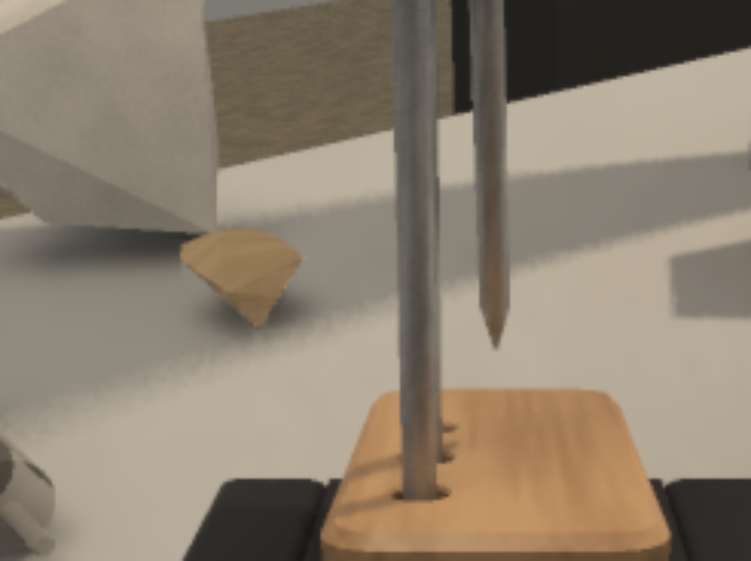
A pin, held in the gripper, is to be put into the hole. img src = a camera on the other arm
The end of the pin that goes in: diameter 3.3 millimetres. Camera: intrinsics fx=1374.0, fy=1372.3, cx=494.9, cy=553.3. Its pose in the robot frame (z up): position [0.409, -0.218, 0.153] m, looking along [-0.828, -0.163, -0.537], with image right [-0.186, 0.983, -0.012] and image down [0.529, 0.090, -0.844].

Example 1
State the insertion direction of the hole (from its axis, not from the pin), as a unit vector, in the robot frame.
[0.24, 0.03, -0.97]

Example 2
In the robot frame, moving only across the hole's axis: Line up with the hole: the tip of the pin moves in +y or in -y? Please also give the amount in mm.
7.8 mm -y

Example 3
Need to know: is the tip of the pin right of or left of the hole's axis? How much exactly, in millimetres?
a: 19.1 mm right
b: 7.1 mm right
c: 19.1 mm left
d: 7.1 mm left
b

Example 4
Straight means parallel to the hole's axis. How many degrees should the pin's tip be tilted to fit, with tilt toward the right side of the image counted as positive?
-2°

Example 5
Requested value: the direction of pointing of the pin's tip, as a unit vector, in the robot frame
[0.02, 0.02, -1.00]

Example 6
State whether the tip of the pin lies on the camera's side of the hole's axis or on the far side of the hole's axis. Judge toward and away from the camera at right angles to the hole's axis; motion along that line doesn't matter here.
camera's side

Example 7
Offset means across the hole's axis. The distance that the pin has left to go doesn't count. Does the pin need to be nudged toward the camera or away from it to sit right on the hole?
Away from it

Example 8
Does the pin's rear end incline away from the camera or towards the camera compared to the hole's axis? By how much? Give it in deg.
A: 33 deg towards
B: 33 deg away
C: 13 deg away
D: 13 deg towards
D

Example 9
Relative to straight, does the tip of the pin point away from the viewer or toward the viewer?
away

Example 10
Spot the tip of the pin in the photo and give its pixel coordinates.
(496, 348)

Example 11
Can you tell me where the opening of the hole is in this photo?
(432, 427)

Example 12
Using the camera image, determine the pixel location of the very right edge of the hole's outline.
(456, 427)

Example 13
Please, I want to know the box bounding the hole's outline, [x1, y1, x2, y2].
[408, 422, 456, 433]

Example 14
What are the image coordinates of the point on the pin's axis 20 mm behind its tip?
(490, 163)

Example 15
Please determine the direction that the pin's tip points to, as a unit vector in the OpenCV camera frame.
[0.03, 0.85, 0.52]

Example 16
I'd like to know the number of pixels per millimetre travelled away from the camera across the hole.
2.0

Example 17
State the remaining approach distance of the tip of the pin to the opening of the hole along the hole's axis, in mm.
9.6 mm

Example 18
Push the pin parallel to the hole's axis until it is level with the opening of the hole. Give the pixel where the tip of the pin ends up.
(496, 434)
